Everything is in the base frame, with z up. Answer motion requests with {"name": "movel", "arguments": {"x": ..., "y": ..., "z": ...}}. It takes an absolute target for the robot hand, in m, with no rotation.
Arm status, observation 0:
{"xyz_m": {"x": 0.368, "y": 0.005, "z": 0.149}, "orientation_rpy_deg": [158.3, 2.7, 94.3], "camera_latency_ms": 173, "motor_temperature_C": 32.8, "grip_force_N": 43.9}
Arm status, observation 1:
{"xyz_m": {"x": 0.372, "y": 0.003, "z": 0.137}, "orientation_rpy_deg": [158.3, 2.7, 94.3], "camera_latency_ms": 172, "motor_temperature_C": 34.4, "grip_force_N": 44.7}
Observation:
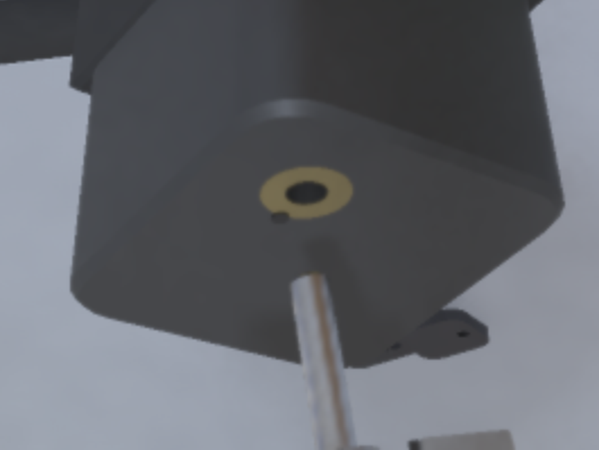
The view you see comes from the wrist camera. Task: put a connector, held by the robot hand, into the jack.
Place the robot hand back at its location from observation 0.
{"name": "movel", "arguments": {"x": 0.368, "y": 0.005, "z": 0.149}}

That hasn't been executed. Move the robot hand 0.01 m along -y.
{"name": "movel", "arguments": {"x": 0.372, "y": -0.007, "z": 0.137}}
